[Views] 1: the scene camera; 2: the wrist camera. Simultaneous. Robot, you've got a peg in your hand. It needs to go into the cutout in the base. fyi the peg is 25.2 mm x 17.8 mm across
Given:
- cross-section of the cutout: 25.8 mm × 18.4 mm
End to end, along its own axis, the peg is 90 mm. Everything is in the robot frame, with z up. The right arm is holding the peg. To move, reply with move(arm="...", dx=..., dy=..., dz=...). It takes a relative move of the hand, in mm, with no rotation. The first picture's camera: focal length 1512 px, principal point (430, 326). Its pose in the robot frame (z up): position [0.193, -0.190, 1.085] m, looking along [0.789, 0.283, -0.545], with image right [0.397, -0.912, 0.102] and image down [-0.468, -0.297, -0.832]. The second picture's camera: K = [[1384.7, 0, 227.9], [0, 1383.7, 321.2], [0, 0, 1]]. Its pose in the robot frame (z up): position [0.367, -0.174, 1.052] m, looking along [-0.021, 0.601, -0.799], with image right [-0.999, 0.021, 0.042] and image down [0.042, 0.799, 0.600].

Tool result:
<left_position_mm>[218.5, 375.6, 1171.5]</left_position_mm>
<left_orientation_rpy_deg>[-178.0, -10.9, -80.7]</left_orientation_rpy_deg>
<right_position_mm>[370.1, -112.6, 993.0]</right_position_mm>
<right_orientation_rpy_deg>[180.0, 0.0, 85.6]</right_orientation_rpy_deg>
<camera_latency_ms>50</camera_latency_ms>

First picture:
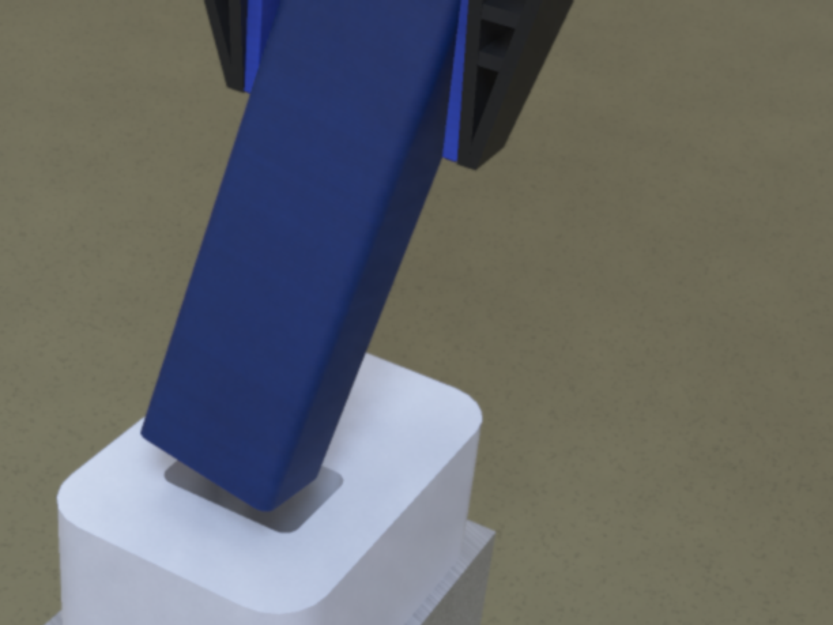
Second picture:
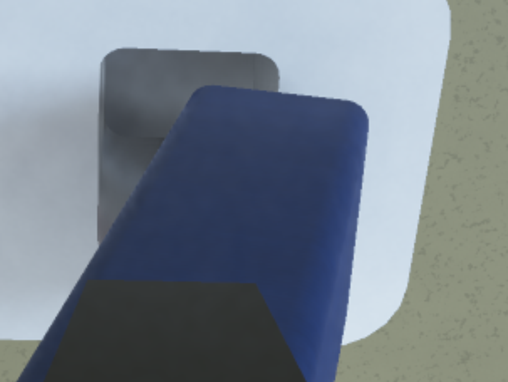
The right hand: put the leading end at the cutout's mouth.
move(arm="right", dx=8.3, dy=-0.2, dz=-10.5)

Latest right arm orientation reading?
[180.0, 0.0, 85.6]
